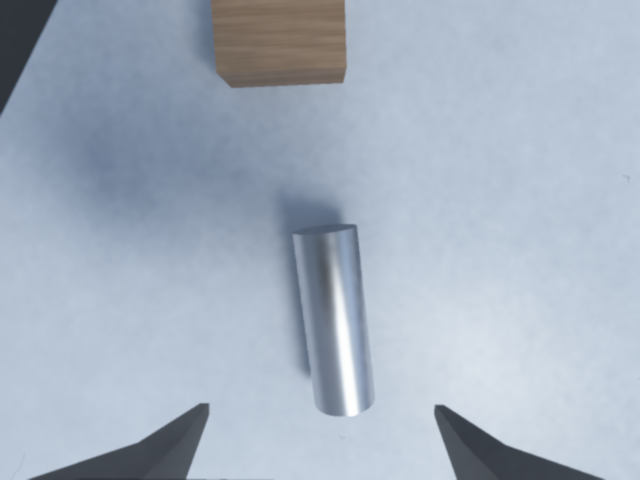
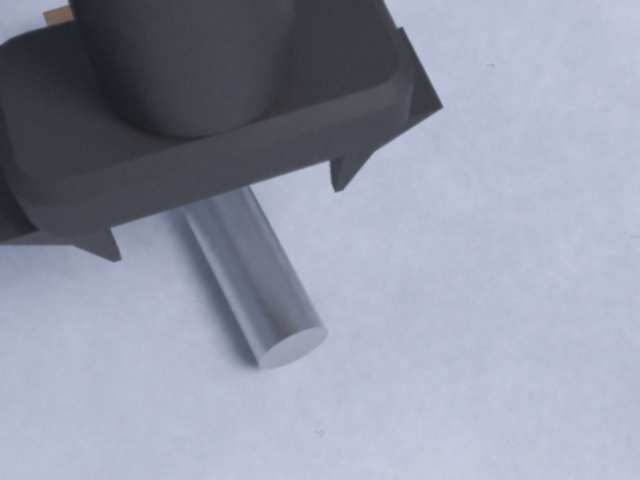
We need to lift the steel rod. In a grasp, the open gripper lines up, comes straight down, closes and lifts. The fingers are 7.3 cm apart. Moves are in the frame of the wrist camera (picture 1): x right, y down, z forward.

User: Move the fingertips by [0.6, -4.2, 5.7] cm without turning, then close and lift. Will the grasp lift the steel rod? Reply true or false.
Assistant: true
